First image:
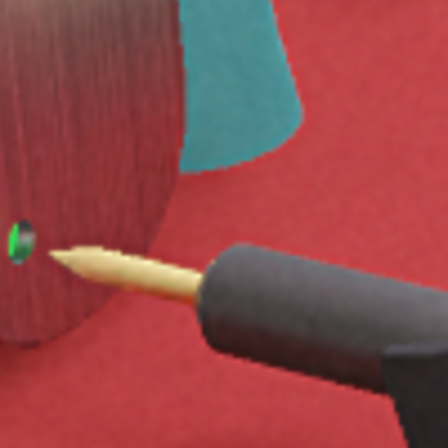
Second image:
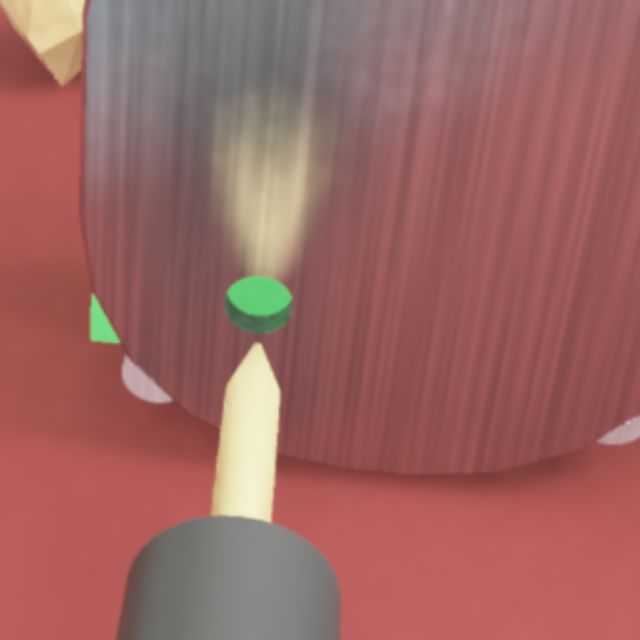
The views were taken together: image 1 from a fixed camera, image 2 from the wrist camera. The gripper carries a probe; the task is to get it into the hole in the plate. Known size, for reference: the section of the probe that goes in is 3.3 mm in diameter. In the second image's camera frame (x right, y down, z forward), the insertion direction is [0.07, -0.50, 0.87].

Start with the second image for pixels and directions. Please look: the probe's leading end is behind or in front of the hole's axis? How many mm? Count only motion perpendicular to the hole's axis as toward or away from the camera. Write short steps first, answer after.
The second image: tip at [257, 346], hole at [258, 305]
The first image: tip at [52, 254], hole at [21, 242]
Let g be the gap along the axis, d the offset away from the second image's camera, and s the offset to the right in the second image
s ≈ 0.1 mm
In the second image it looks 2.6 mm out along the axis: 0.56 g + 0.83 d = 2.6
In the first image it looks 3.4 mm out along the axis: 0.82 g + 0.31 d + 0.48 s = 3.4
Solving: g = 3.9 mm, d = 0.5 mm
Final answer: 0.5 mm behind
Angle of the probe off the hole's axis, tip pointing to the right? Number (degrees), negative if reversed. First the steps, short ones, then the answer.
Tip at [257, 346]
20 mm back along its center line: [236, 567]
If it were straight, that would be at [239, 568]
The difference has a component of 3.8 px to the left
At about 18.93 px/mm, that's 3.8 / 18.93 = 0.2 mm
Its back end leans asin(0.2 / 20) = 1° that way, so its tip points to the right
Final answer: +1
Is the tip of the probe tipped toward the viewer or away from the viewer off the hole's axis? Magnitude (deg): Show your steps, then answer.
Tip at [257, 346]
20 mm back along its center line: [236, 567]
If it were straight, that would be at [239, 568]
The difference has a component of 1.4 px toward the viewer
At about 13.98 px/mm, that's 1.4 / 13.98 = 0.1 mm
Its back end leans asin(0.1 / 20) = 0° that way
Final answer: 0°
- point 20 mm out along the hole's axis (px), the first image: [182, 281]
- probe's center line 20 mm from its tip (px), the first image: [213, 294]
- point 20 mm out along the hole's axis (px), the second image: [241, 511]
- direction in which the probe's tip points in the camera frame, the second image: [0.08, -0.49, 0.87]
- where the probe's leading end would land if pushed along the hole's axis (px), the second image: [260, 312]
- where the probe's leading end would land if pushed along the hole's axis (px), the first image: [22, 246]
